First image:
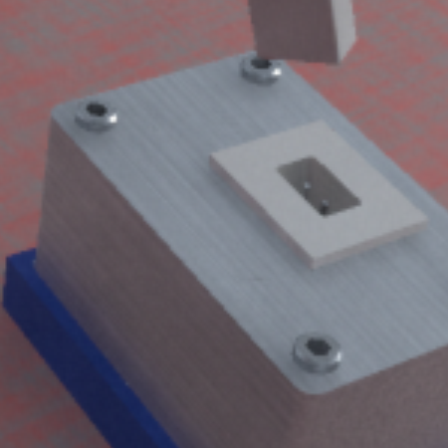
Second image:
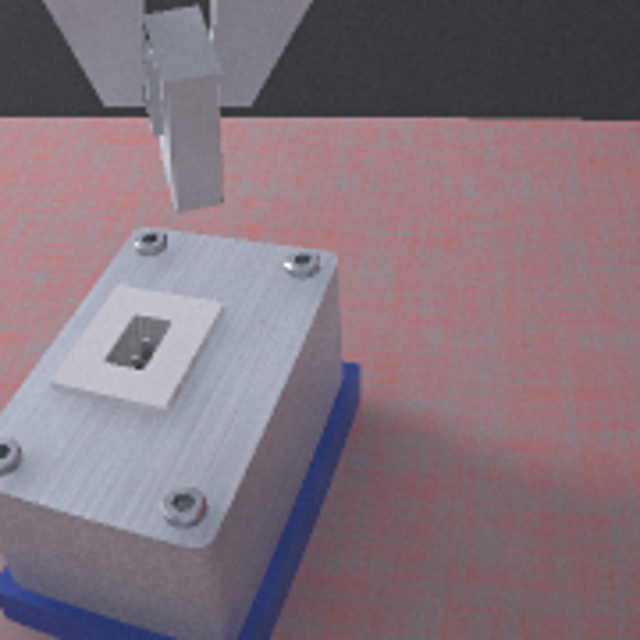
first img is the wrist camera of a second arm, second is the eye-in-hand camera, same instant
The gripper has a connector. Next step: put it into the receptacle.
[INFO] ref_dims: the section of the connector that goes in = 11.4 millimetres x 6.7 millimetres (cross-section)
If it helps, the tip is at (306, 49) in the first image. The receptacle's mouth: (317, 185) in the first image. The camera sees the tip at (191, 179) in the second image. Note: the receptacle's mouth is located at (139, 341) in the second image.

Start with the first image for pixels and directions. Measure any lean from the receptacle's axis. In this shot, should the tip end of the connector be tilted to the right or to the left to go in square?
It should be tilted to the left.
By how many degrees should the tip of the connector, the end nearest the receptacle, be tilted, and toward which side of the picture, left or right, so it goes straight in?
17° to the left
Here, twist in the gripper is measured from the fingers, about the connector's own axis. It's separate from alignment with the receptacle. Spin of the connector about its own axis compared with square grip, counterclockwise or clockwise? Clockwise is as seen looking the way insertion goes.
counterclockwise
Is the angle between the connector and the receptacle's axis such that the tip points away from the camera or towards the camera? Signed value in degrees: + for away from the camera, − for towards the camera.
-3
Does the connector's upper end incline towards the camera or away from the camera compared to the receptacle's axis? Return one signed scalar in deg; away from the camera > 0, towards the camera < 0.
3
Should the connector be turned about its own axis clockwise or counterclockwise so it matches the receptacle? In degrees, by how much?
33° clockwise
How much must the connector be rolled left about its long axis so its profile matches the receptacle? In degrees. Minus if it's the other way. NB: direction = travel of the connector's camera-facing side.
33
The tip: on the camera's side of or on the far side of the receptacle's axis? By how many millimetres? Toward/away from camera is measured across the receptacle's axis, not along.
11.5 mm to the camera's side
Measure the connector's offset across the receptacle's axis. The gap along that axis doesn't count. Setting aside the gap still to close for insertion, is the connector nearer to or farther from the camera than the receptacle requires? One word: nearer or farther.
nearer
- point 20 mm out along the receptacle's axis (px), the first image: (342, 70)
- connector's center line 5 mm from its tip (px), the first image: (301, 14)
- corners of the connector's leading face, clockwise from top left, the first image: (274, 33), (358, 39), (340, 65), (255, 59)
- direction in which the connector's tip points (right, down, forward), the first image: [0.18, 0.87, 0.46]
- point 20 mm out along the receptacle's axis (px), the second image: (116, 243)
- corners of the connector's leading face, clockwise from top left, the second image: (161, 154), (206, 146), (224, 205), (176, 214)
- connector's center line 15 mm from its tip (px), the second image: (185, 103)
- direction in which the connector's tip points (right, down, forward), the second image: [0.06, 0.65, 0.76]
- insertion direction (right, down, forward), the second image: [0.14, 0.84, 0.53]
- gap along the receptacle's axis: 29.6 mm
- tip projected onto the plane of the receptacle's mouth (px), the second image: (216, 334)
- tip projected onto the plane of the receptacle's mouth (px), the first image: (270, 228)
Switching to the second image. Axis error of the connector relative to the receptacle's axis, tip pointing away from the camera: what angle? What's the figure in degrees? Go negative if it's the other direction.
17
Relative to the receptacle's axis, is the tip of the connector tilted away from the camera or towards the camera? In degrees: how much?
17° away
